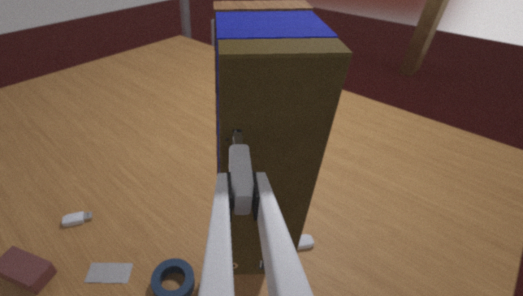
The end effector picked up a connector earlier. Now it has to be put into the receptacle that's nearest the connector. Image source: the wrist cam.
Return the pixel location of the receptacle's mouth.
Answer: [237, 138]
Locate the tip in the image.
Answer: [236, 140]
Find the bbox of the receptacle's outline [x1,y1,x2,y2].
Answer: [232, 129, 242, 148]
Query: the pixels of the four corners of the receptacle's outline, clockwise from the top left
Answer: [232, 129], [242, 129], [241, 148], [232, 148]
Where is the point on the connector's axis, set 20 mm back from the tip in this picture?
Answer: [239, 169]
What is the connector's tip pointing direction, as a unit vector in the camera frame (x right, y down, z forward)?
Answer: [-0.02, -0.71, 0.71]
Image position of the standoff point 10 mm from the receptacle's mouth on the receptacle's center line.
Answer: [238, 150]
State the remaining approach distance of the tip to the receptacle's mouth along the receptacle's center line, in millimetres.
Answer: 2 mm
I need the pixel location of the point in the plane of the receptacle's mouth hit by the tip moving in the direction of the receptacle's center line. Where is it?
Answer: [236, 138]
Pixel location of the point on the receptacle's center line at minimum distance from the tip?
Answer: [237, 140]
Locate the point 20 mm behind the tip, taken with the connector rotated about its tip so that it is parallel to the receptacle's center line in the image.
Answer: [239, 166]
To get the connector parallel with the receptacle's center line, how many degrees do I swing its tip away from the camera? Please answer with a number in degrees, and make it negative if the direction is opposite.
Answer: 6
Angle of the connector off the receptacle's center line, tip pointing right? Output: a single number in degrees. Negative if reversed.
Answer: 1
